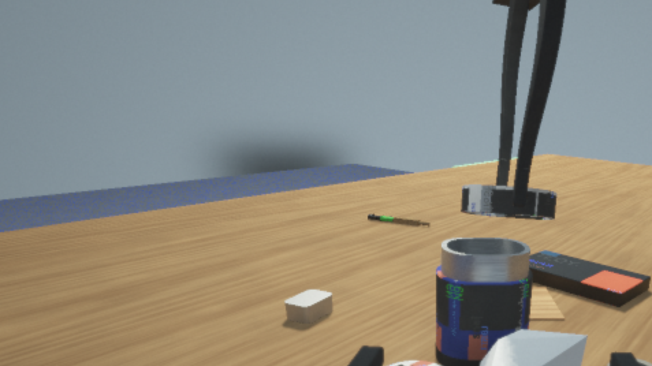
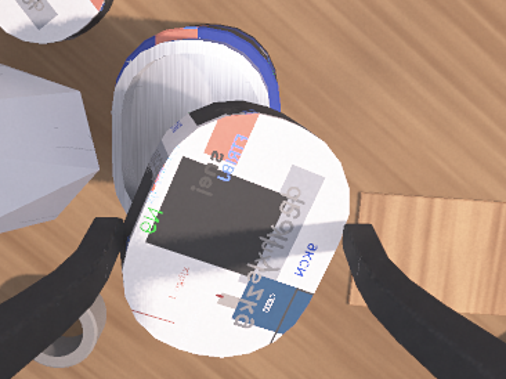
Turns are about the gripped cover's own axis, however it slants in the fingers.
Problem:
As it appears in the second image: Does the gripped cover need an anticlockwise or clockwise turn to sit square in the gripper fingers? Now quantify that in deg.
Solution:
23 degrees anticlockwise

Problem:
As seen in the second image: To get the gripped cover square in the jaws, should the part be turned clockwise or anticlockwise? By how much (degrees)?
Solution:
23 degrees anticlockwise
